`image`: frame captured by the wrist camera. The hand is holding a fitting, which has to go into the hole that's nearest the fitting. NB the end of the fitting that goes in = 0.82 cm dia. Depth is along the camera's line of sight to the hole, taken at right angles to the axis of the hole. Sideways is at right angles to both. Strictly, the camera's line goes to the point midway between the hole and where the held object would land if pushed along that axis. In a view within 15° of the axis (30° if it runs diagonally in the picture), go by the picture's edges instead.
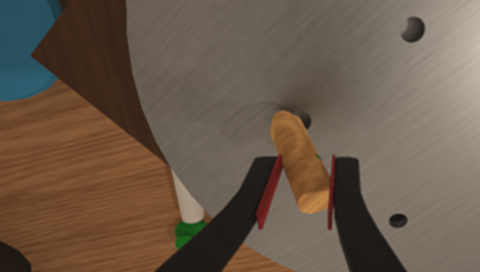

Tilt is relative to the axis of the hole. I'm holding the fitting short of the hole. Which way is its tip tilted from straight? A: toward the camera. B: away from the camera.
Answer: A
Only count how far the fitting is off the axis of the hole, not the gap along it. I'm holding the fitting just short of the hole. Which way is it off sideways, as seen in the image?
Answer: Left.
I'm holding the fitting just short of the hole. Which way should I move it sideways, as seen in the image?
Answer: Right.
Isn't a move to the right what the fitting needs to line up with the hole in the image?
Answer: Yes
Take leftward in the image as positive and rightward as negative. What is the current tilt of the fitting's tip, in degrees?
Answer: 28°
